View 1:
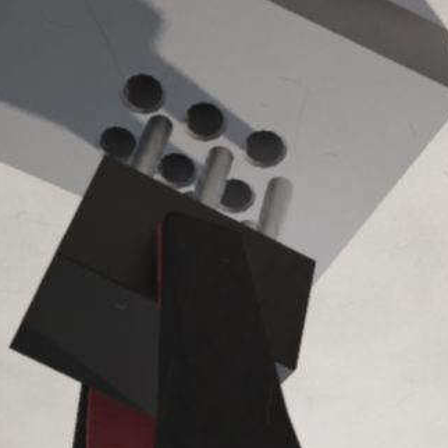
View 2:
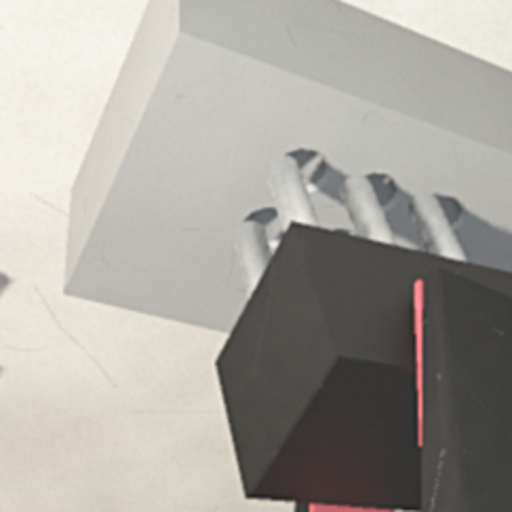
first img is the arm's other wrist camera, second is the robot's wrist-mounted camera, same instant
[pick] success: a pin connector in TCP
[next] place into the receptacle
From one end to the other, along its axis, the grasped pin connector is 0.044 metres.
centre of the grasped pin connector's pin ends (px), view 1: (206, 179)
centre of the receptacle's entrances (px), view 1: (189, 146)
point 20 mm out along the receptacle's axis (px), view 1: (177, 212)
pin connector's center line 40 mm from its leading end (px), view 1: (150, 340)
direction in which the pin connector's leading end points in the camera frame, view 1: [0.27, -0.67, 0.69]
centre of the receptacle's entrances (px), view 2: (355, 222)
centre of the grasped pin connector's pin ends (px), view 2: (337, 219)
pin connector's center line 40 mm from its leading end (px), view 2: (414, 424)
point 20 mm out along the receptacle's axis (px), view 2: (373, 317)
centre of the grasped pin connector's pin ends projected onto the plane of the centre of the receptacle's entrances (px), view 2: (334, 202)
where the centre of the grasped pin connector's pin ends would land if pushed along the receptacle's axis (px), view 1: (208, 167)

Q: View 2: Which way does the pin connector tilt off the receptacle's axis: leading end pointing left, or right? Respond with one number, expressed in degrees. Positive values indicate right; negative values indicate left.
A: -7.4

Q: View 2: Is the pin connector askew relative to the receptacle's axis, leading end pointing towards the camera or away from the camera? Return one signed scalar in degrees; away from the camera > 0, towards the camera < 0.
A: 1.4

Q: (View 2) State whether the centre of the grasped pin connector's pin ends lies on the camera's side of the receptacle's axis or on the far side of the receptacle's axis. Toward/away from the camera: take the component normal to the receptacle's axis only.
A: camera's side

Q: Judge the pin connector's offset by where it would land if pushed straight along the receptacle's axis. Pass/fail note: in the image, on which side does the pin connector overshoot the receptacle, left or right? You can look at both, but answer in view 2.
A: Left

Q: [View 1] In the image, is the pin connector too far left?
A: No

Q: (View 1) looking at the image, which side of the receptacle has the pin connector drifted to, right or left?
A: right
